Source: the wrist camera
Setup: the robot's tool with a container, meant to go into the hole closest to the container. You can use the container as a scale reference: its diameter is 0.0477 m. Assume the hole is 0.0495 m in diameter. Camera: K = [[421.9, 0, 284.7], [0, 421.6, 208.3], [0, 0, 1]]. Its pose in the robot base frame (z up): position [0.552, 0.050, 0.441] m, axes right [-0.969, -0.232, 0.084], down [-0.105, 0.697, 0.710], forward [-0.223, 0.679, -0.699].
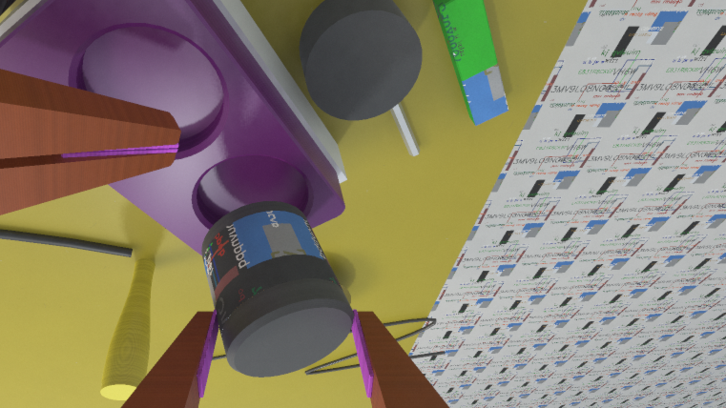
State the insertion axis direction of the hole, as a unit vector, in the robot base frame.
[0.00, 0.00, -1.00]

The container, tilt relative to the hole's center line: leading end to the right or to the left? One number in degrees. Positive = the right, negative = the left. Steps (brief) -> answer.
Leading end at (255, 239)
50 mm back along its center line: (292, 340)
If it were straight, that would be at (260, 346)
The difference has a component of 32.7 px to the right
At about 2.82 px/mm, that's 32.7 / 2.82 = 11.6 mm
Its tail end leans asin(11.6 / 50) = 13° that way, so its leading end points to the left
Final answer: -13

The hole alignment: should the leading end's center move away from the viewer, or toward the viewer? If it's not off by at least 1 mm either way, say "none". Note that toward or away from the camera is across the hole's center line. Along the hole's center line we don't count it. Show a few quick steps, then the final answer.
Leading end at (255, 239), hole at (253, 202)
Gap along the axis ≈ 13.0 mm
Pushed straight in, it lands at (254, 217)
Its miss has a component of 15.0 px away from the viewer
Scale that way ≈ 1.56 px/mm
Offset = 15.0 / 1.56 = 9.6 mm
Final answer: Toward

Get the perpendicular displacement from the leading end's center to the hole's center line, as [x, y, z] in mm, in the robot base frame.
[2.2, -9.3, 0.0]

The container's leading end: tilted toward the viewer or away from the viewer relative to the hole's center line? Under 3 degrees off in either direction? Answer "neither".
neither

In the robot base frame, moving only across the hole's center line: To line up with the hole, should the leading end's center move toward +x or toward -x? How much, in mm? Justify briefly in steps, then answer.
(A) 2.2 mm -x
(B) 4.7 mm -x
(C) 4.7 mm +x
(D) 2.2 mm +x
Move to the right ≈ -0.2 mm, along [-0.98, -0.21, 0.00]
Move away from the viewer ≈ -9.6 mm, along [-0.21, 0.98, 0.00]
x: -0.2 × -0.98 + -9.6 × -0.21 = 2.2 mm
Final answer: D

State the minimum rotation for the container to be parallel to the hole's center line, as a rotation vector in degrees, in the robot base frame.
[-4, 13, 0]
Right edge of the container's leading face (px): (302, 228)
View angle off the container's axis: 50 degrees
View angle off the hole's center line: 44 degrees
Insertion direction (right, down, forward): [-0.08, -0.71, 0.70]
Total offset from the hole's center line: 9.6 mm
